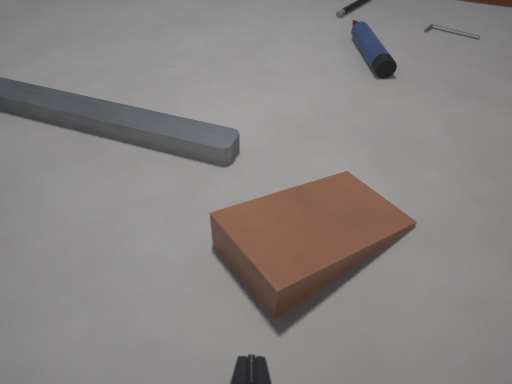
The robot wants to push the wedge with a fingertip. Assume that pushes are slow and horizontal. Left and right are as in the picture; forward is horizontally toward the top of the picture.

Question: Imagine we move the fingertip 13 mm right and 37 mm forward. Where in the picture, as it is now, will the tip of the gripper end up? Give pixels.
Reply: (281, 283)

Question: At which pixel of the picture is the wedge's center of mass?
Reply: (300, 235)

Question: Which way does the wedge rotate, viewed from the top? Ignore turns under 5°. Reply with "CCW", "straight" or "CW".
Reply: straight
